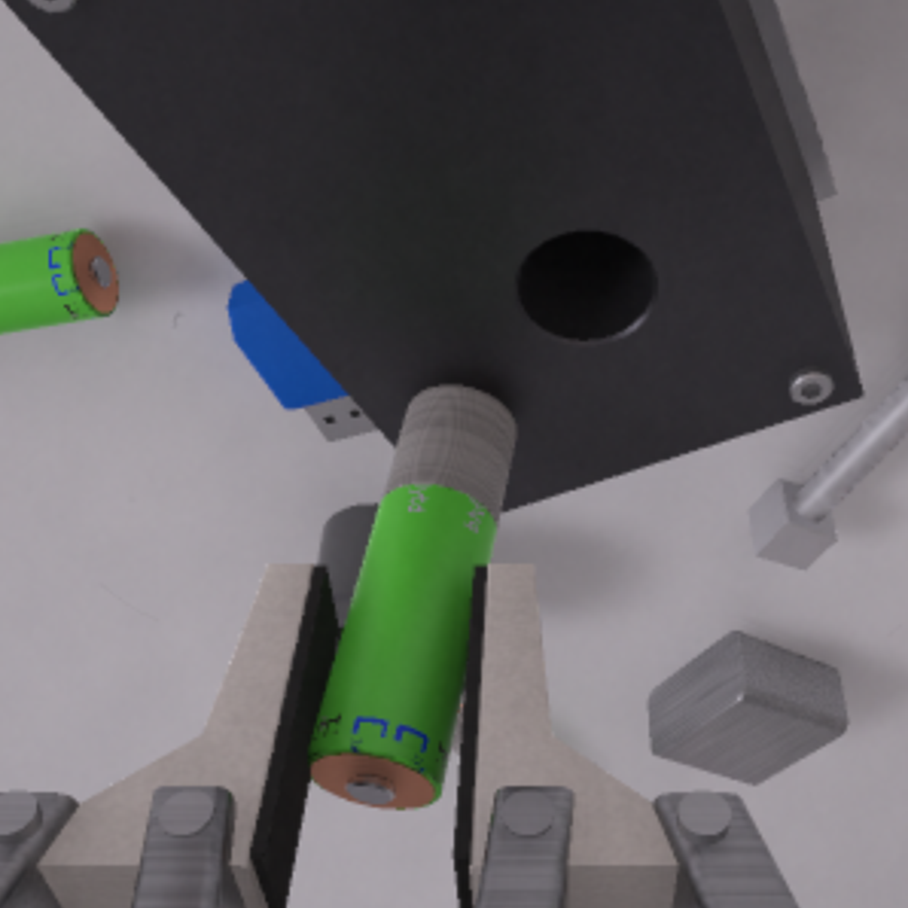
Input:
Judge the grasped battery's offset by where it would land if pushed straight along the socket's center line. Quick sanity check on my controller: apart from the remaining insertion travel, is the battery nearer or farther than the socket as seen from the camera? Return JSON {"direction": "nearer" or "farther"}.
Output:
{"direction": "farther"}
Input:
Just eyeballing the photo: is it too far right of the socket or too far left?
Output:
It's too far left.
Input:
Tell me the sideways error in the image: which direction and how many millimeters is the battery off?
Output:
Left, 14.5 mm
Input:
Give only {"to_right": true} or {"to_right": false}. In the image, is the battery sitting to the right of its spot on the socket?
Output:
{"to_right": false}
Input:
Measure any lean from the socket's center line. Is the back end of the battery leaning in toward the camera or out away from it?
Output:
away
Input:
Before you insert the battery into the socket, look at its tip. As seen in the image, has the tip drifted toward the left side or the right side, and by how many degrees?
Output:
The right side, 8 degrees
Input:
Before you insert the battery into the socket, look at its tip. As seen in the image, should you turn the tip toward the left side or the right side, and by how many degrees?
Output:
The left side, 8 degrees
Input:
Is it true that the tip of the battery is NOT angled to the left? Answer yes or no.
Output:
yes
